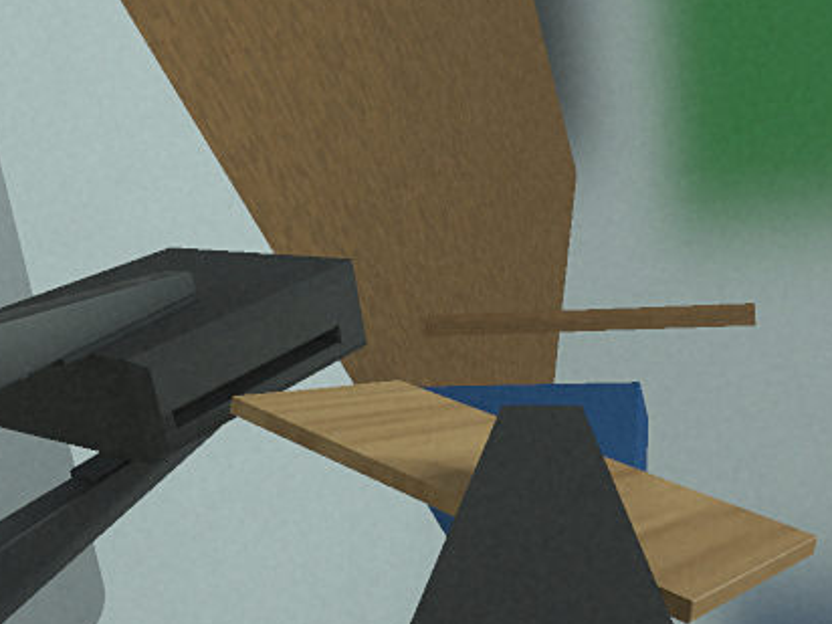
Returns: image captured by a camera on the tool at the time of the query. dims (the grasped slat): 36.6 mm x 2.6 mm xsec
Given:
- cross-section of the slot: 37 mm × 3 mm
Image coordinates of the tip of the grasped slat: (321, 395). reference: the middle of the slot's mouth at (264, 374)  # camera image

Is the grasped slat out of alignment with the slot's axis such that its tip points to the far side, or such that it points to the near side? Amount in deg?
Far side, 1°

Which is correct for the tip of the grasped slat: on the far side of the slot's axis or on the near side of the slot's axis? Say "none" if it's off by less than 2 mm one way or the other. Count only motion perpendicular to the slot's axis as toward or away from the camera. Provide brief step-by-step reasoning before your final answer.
Tip at (321, 395), slot at (264, 374)
Gap along the axis ≈ 11.4 mm
Pushed straight in, it lands at (273, 387)
Its miss has a component of 11.5 px to the far side
Scale that way ≈ 4.35 px/mm
Offset = 11.5 / 4.35 = 2.6 mm
Answer: Far side

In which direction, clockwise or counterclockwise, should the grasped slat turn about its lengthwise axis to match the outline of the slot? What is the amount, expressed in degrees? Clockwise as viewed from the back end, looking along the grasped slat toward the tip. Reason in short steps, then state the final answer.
Across its tip, its midline runs from (320, 402) to (322, 387)
Matched to the slot, that would run from (322, 402) to (320, 387)
So it's rolled about 19° clockwise
Answer: Counterclockwise, 19°

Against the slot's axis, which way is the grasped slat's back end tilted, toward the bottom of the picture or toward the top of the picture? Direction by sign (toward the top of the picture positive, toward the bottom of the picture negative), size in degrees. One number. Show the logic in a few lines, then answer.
Tip at (321, 395)
50 mm back along its center line: (566, 495)
If it were straight, that would be at (582, 438)
The difference has a component of 58.7 px toward the bottom of the picture
At about 7.41 px/mm, that's 58.7 / 7.41 = 7.9 mm
Its back end leans asin(7.9 / 50) = 9° that way, so its tip points toward the top of the picture
Answer: -9

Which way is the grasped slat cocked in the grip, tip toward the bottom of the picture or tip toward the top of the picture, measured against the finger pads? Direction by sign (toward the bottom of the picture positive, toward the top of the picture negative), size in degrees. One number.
0

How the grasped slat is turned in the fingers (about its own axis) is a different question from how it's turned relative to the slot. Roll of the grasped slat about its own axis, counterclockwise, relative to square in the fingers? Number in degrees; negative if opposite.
-17

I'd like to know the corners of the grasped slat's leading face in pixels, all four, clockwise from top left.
(231, 396), (399, 380), (396, 394), (229, 412)

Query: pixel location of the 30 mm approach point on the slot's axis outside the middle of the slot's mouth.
(399, 396)

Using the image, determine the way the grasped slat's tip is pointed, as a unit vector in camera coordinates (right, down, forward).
[-0.79, -0.18, 0.58]
